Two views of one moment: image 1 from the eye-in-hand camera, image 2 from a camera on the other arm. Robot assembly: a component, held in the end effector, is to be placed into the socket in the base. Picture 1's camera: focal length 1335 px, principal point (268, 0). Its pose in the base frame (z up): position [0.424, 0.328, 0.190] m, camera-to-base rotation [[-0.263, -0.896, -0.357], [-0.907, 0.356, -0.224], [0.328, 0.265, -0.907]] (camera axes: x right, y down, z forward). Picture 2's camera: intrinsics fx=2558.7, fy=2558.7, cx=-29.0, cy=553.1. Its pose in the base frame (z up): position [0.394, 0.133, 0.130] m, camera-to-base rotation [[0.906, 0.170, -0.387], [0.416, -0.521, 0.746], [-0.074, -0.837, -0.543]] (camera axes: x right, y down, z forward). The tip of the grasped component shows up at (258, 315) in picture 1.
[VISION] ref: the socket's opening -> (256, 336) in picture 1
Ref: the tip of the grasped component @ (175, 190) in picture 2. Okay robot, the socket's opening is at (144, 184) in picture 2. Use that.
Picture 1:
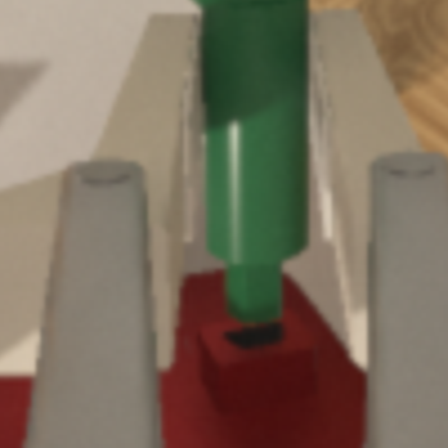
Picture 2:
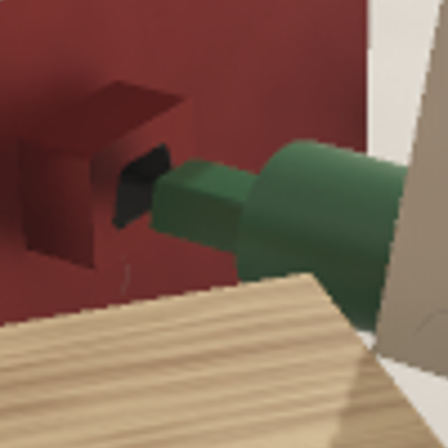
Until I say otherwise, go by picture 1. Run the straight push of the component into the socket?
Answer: Yes. It's lined up and straight, so guide it straight in.
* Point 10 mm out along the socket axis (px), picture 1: (255, 267)
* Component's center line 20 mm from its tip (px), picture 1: (256, 174)
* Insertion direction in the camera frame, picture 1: [0.01, 0.96, 0.28]
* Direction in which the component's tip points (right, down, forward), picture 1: [0.01, 0.96, 0.28]
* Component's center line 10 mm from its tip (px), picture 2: (280, 219)
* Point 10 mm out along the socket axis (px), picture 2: (247, 212)
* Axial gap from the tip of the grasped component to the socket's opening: 3.1 mm
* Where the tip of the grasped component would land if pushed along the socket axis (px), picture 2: (143, 181)
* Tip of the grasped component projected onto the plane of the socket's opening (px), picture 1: (258, 337)
